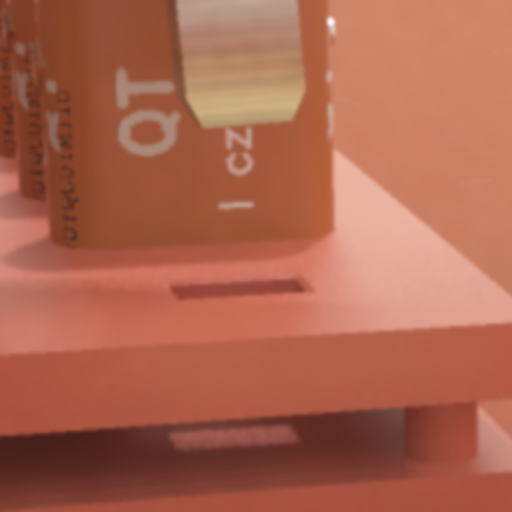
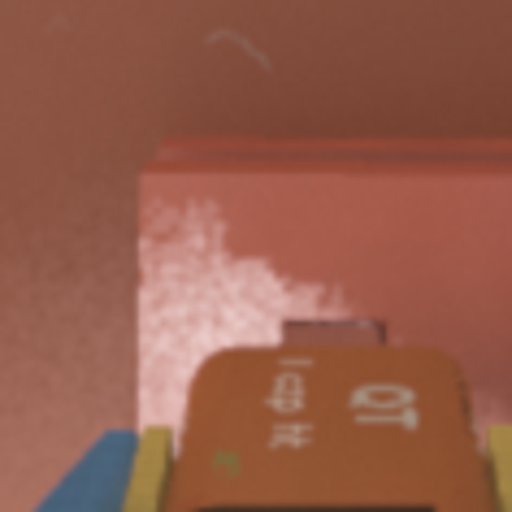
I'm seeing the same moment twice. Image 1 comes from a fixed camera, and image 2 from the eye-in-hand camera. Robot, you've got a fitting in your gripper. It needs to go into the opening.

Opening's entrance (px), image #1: (238, 286)
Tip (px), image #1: (243, 122)
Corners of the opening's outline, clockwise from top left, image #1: (167, 281), (294, 273), (311, 291), (180, 298)
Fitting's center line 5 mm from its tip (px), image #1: (235, 45)
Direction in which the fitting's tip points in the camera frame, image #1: [0.05, 0.97, 0.25]
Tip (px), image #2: (329, 346)
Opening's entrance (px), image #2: (335, 356)
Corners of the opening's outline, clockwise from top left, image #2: (284, 322), (386, 323), (386, 390), (284, 389)
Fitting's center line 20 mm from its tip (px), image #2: (329, 470)
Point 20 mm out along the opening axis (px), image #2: (323, 448)
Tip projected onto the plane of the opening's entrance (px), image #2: (336, 299)
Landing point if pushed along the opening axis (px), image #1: (250, 301)
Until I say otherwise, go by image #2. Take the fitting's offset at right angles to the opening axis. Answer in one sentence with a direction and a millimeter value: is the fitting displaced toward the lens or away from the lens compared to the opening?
It is displaced 4.8 mm toward the lens.
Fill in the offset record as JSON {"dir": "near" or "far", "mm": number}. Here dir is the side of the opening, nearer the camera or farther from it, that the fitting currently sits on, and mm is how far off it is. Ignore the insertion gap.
{"dir": "near", "mm": 4.8}
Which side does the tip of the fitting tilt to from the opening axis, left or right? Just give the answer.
Left
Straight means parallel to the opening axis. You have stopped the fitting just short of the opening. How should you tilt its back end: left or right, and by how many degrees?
Left, 3°
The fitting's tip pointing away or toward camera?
toward
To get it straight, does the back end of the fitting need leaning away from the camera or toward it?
Toward the camera
